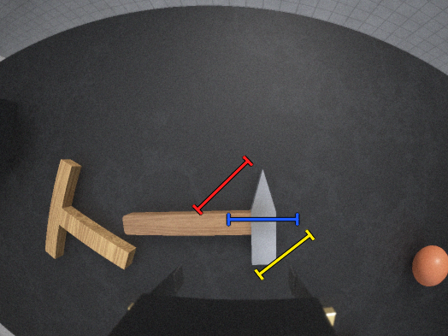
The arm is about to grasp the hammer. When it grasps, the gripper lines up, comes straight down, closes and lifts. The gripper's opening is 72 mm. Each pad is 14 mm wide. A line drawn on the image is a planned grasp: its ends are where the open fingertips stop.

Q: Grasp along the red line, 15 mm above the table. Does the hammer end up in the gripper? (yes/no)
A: no
